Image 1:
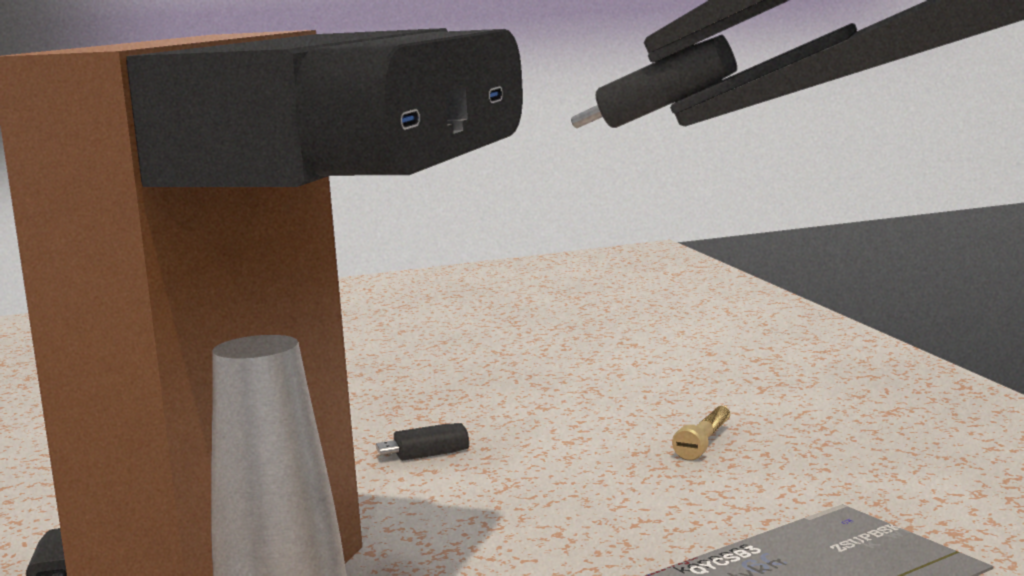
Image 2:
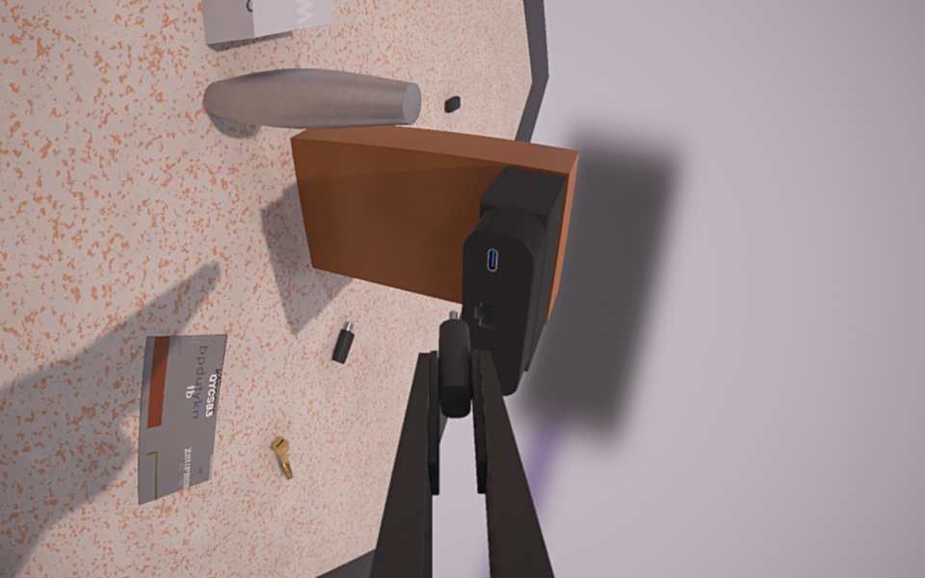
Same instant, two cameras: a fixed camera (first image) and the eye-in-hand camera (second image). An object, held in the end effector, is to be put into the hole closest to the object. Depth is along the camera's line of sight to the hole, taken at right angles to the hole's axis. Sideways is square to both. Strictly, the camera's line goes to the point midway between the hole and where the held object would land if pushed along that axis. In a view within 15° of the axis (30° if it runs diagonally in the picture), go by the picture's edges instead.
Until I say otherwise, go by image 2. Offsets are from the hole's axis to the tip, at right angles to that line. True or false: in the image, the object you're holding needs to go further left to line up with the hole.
False

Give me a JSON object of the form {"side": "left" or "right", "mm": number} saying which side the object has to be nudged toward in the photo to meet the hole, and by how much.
{"side": "right", "mm": 1.0}

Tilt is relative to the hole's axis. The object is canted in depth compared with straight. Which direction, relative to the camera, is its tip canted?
Away from the camera

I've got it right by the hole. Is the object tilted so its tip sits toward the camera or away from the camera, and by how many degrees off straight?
Tip away from the camera, 10°

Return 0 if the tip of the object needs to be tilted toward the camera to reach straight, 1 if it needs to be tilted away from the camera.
0

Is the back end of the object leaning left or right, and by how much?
Right, 20°
